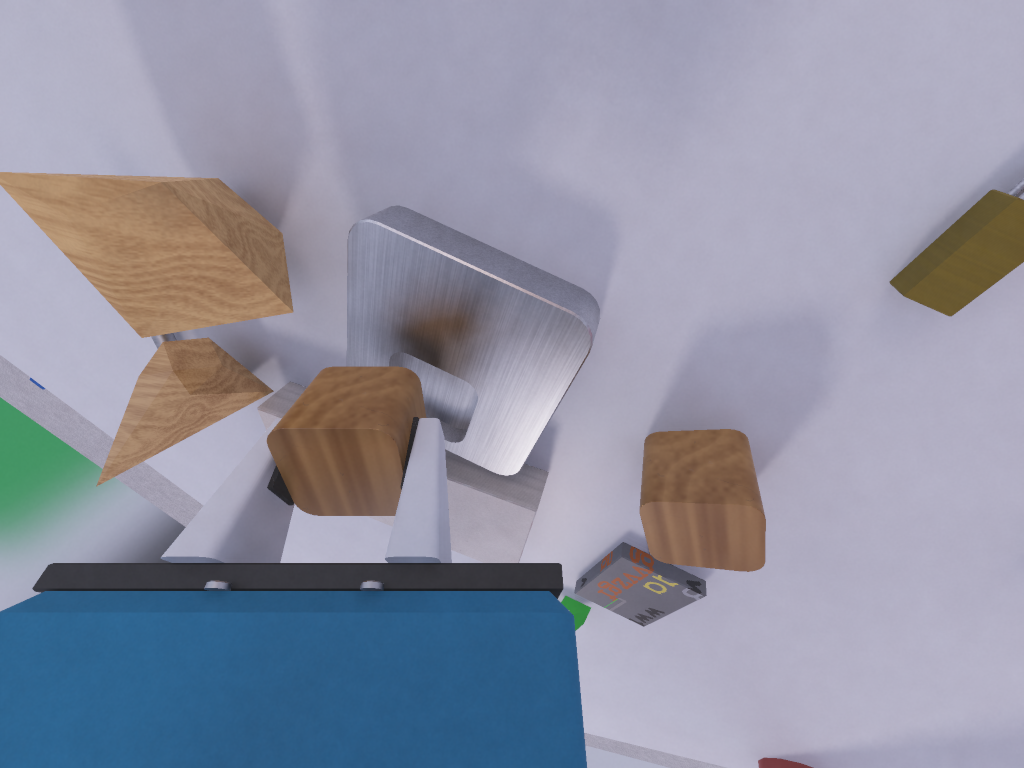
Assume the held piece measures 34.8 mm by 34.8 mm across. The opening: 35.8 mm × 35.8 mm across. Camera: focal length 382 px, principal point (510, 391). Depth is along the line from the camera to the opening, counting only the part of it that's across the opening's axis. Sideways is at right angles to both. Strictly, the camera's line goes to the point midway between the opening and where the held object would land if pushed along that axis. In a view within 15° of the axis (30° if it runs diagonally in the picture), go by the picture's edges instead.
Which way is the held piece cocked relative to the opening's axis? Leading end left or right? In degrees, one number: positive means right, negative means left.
-11
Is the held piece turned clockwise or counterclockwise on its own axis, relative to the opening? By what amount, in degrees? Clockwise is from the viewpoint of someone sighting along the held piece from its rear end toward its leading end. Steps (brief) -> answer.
Across its leading end, its midline runs from (326, 409) to (425, 409)
Matched to the opening, that would run from (325, 396) to (424, 422)
So it's rolled about 19° counterclockwise
Answer: 19° counterclockwise
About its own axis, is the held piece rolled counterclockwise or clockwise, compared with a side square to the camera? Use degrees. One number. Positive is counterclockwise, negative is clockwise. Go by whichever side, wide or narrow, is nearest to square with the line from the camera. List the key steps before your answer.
Across its leading end, its midline runs from (326, 409) to (425, 409)
Square to the camera, that would run from (326, 388) to (421, 429)
So it's rolled about 31° counterclockwise
Answer: 31
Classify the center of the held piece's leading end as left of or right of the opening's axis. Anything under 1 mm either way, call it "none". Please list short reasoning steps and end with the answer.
Leading end at (375, 409), opening at (428, 400)
Gap along the axis ≈ 15.3 mm
Pushed straight in, it lands at (398, 383)
Its miss has a component of 34.1 px left
Scale that way ≈ 2.66 px/mm
Offset = 34.1 / 2.66 = 12.8 mm
Answer: Left
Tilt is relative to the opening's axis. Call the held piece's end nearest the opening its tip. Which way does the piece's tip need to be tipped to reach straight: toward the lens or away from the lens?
Toward the lens, by 16°.
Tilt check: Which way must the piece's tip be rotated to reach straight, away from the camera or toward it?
The tip must be rotated 16° toward the camera.
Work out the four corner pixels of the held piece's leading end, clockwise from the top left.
(312, 366), (418, 366), (430, 446), (338, 446)
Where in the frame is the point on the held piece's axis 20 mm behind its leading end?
(356, 447)
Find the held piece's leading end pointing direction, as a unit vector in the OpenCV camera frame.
[0.00, -0.55, 0.83]
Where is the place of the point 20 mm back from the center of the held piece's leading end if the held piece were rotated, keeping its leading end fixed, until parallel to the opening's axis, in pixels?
(339, 449)
